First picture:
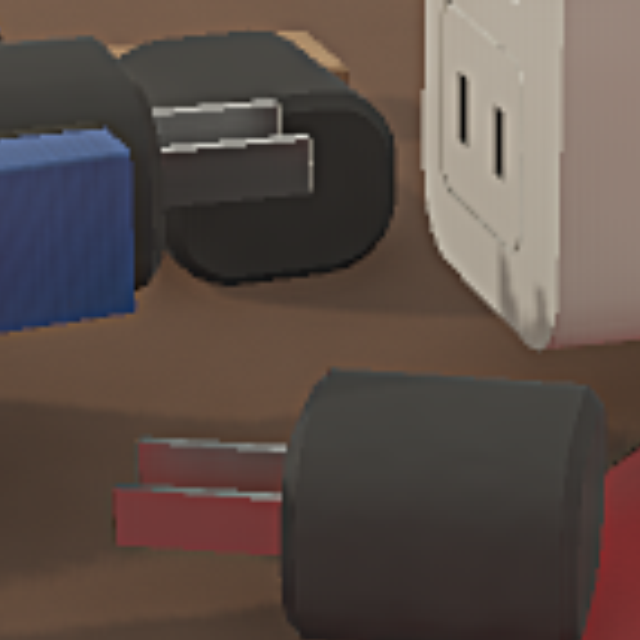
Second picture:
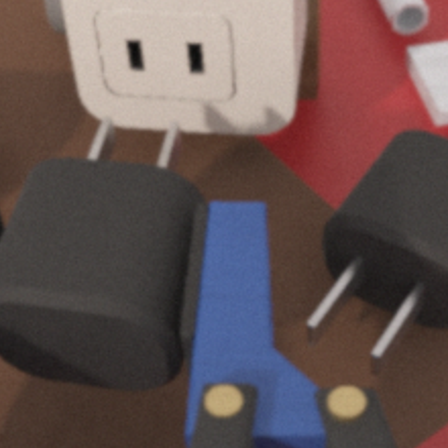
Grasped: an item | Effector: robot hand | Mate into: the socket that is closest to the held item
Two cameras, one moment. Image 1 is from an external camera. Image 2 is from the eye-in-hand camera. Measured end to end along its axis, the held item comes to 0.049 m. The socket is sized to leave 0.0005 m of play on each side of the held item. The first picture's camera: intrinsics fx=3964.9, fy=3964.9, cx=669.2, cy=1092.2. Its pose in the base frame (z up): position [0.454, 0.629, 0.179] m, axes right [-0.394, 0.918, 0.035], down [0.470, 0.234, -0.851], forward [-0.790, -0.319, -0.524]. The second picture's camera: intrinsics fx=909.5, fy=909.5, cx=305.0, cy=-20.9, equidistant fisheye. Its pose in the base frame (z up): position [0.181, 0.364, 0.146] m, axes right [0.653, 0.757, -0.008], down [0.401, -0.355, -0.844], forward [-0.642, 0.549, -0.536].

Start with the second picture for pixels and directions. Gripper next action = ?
It's lined up and straight, so push it straight in.
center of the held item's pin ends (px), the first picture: [295, 146]
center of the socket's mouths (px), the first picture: [480, 126]
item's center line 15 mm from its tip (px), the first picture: [165, 157]
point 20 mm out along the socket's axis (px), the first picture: [313, 141]
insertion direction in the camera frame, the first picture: [0.93, -0.16, 0.33]
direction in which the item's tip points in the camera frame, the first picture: [0.93, -0.16, 0.32]
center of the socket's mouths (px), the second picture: [165, 57]
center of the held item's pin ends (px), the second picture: [143, 130]
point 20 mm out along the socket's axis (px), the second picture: [144, 121]
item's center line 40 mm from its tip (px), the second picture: [88, 300]
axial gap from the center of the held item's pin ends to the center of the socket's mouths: 22 mm
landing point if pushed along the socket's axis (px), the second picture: [167, 58]
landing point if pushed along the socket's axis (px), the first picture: [481, 129]
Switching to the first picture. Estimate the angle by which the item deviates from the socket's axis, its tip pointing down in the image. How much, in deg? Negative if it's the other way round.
-0.1
